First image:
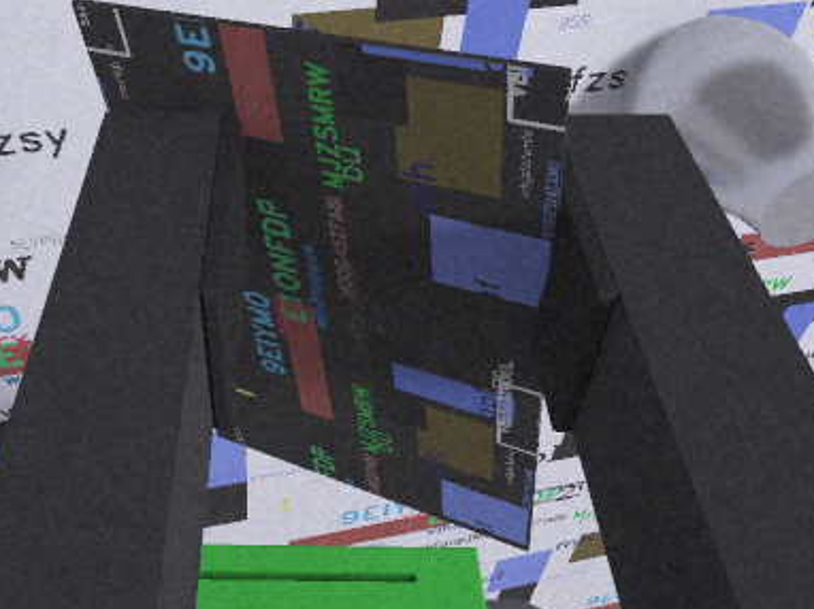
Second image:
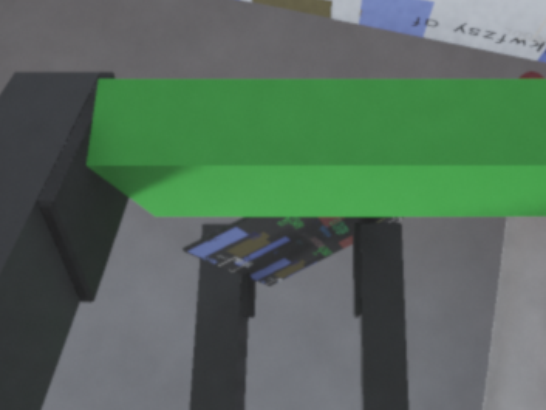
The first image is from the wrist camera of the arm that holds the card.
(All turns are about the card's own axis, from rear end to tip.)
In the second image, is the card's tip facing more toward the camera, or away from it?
Toward
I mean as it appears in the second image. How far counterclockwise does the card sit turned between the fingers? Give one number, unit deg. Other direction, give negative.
25
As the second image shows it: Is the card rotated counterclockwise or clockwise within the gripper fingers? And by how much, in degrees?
Counterclockwise, 25°
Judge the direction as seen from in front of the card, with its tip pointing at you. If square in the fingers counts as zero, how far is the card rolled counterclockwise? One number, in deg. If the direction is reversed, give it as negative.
25
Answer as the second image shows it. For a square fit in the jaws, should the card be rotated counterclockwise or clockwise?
Clockwise
